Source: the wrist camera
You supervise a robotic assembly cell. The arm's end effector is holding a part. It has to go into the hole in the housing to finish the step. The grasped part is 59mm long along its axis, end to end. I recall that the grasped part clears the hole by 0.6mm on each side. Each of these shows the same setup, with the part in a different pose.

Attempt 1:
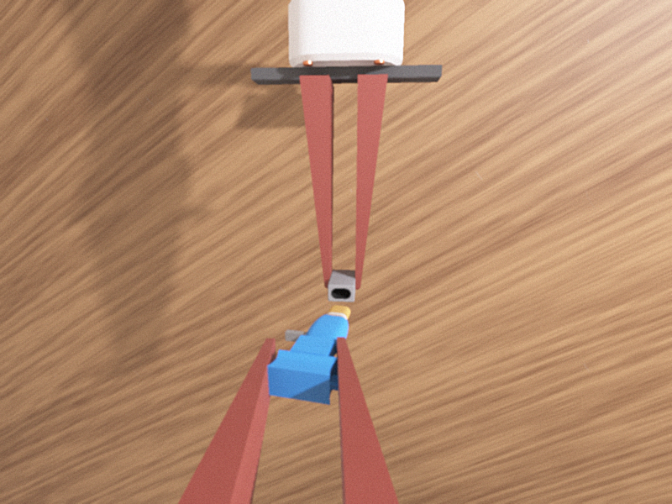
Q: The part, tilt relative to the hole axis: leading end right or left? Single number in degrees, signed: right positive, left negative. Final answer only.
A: 9.0
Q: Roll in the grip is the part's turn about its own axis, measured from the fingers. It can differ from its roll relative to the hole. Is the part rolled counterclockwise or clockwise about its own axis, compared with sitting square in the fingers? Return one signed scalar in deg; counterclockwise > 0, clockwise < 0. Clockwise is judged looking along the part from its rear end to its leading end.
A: -0.3
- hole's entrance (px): (341, 293)
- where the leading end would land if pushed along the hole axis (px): (344, 287)
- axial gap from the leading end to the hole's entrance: 27 mm

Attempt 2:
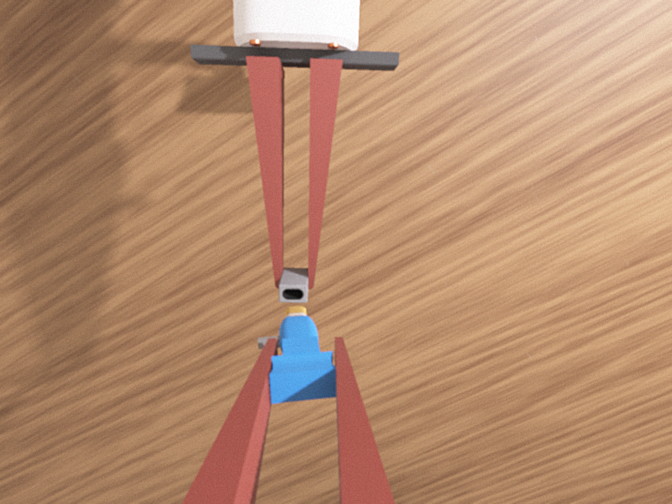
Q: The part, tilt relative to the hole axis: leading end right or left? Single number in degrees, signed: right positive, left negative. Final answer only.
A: -6.2
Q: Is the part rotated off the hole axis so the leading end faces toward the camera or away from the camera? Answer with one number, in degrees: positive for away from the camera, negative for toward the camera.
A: 4.6
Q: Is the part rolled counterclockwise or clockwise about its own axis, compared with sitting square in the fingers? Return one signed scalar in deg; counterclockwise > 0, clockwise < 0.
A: 0.2
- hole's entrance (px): (293, 294)
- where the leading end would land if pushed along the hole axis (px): (297, 297)
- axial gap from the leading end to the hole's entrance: 14 mm

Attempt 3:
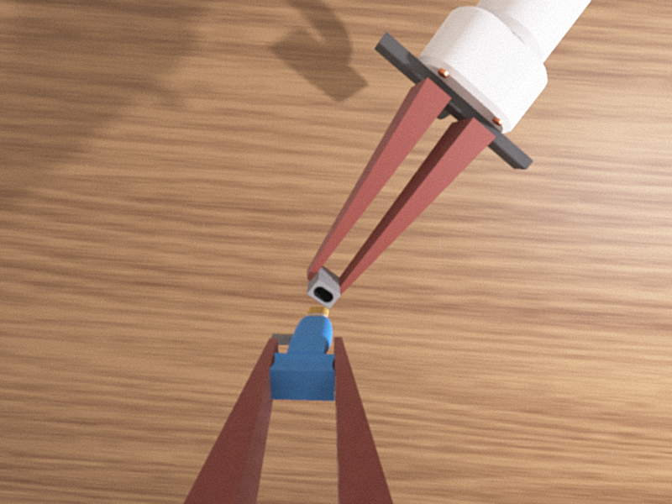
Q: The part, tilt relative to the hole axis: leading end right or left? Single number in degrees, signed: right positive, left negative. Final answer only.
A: 4.3
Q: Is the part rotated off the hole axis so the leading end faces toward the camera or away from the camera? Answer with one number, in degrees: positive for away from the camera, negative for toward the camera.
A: 3.2
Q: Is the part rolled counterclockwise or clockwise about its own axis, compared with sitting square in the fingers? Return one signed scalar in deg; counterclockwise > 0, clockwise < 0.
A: -0.1
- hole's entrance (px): (323, 294)
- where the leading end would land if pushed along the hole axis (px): (318, 300)
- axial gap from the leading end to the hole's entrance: 11 mm

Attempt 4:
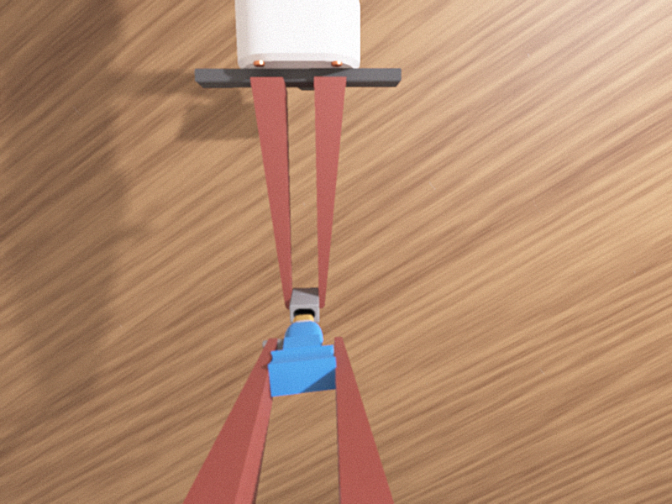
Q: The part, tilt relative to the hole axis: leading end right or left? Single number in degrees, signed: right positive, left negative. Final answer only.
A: -1.6
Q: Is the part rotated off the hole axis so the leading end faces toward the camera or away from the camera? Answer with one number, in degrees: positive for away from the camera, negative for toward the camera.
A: 7.7
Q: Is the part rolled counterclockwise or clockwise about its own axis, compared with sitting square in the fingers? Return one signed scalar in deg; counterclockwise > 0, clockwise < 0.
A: 3.9
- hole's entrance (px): (304, 314)
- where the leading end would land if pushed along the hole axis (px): (303, 314)
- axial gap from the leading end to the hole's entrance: 6 mm

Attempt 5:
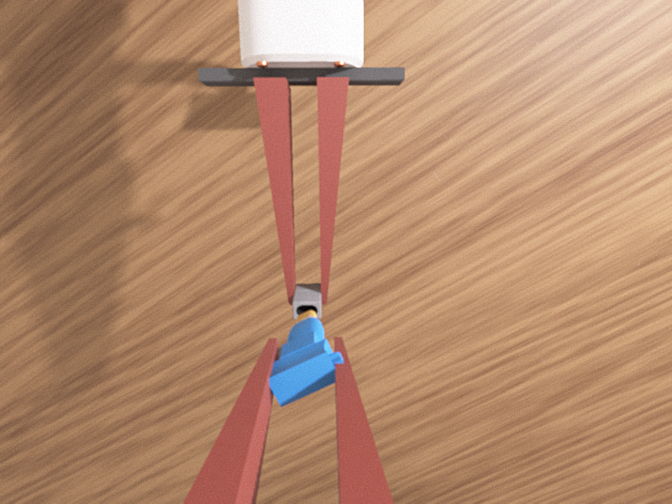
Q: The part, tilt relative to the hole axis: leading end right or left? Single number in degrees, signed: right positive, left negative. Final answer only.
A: -1.1
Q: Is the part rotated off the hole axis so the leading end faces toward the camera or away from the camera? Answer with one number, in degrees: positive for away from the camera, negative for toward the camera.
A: 8.2
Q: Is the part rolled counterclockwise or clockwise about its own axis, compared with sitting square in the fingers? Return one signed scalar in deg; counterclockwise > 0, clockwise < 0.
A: 24.1
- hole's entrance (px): (306, 310)
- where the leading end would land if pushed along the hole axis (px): (307, 306)
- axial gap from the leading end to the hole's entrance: 12 mm

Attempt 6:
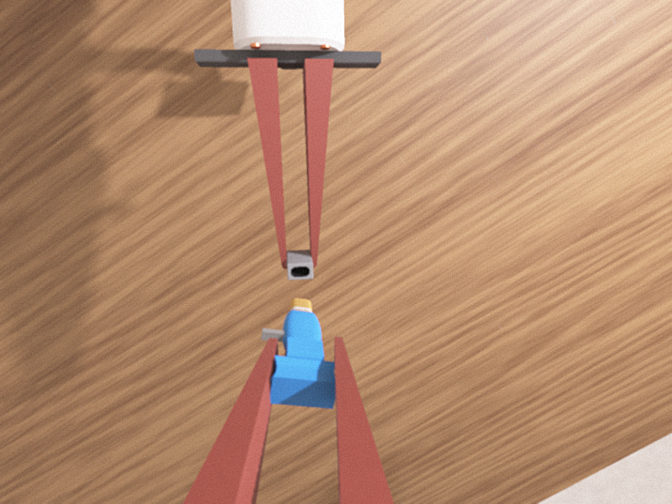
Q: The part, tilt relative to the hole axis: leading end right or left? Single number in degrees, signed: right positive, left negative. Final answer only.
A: 2.3
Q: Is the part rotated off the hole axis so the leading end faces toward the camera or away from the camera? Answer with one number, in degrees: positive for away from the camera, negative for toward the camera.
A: -3.7
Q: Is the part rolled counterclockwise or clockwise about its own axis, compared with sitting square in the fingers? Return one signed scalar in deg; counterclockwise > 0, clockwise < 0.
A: -11.8
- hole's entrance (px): (300, 271)
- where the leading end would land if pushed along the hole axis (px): (297, 273)
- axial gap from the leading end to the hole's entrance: 37 mm

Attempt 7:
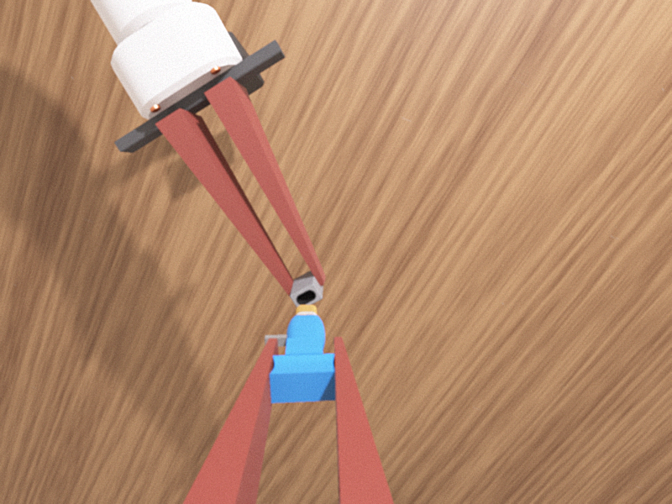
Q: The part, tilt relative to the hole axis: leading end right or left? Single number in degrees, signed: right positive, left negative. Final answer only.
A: -2.7
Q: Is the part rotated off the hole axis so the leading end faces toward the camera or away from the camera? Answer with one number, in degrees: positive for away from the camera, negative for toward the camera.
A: 0.8
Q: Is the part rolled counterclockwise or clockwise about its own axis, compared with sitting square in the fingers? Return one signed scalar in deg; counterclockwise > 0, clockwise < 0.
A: 0.0
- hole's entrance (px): (306, 297)
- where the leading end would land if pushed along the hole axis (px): (308, 294)
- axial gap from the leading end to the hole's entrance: 17 mm

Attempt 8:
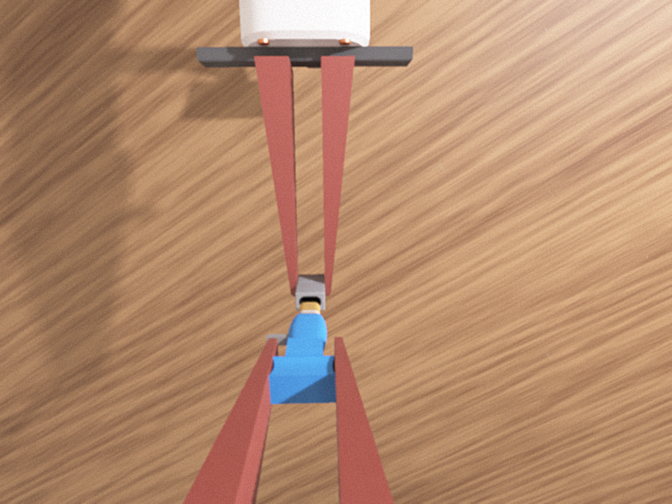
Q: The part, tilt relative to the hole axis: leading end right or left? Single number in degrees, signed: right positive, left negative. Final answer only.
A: 0.0
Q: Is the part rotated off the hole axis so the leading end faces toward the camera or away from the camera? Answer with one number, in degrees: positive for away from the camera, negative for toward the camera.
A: 0.0
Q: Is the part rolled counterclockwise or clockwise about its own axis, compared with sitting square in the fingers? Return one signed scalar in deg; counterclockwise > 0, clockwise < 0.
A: 0.0
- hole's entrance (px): (310, 302)
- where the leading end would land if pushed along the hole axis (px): (310, 302)
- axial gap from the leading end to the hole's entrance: 5 mm
